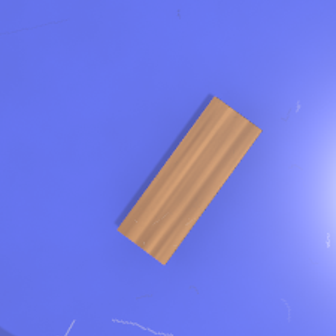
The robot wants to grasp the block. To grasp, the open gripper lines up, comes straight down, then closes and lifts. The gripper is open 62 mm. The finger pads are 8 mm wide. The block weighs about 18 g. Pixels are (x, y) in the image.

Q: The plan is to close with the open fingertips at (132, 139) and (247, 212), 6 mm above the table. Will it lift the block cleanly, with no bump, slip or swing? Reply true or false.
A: true
